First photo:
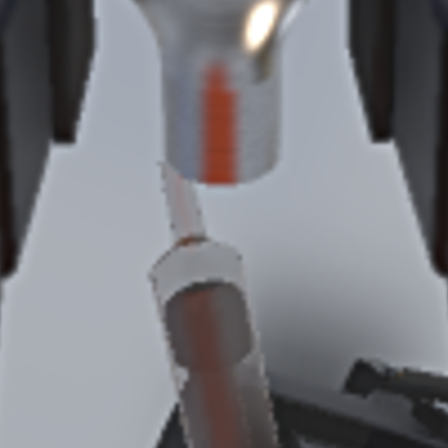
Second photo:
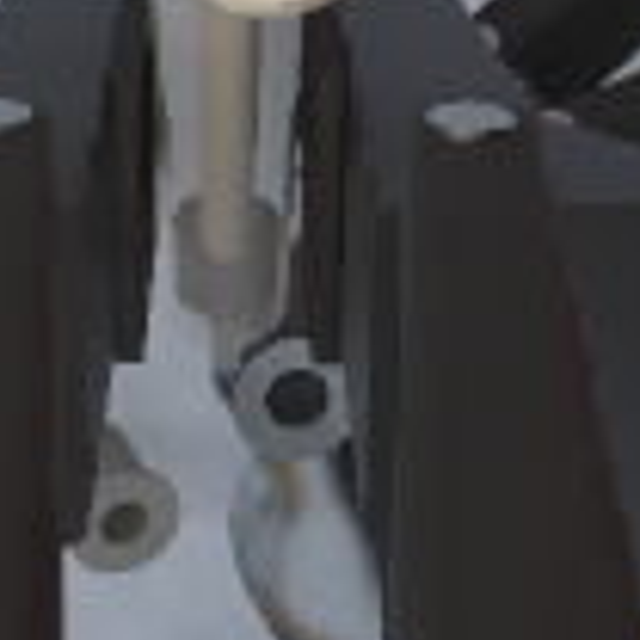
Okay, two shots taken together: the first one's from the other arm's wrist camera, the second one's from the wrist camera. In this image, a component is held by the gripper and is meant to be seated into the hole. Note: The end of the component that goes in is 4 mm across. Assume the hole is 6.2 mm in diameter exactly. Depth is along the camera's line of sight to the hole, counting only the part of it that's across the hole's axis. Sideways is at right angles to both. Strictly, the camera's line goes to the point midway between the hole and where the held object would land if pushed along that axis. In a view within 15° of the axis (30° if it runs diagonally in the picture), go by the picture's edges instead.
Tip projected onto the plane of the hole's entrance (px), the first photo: (172, 129)
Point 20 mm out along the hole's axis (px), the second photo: (253, 297)

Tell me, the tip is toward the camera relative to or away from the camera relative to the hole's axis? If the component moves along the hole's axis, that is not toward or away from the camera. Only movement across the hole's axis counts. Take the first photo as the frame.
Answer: Away

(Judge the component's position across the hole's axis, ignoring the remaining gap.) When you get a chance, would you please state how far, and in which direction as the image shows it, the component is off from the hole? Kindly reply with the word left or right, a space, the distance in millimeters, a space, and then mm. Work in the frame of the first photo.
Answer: left 5.4 mm
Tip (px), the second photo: (224, 357)
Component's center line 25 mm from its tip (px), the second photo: (226, 235)
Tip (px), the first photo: (173, 160)
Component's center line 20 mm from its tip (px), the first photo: (205, 313)
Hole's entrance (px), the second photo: (297, 398)

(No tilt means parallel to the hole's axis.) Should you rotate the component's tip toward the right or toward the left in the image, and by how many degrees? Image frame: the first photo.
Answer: Toward the right, 9°

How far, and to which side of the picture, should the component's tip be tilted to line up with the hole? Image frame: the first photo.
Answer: 9° to the right
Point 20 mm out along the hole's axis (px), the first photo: (223, 292)

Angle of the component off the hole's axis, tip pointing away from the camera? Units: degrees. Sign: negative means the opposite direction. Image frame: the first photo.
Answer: 10

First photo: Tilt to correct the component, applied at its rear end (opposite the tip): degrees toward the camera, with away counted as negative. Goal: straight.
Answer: -10°
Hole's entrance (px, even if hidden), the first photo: (222, 150)
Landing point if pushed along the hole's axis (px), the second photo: (234, 377)

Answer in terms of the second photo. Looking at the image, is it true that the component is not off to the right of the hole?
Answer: Yes

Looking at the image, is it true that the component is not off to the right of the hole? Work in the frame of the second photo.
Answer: Yes
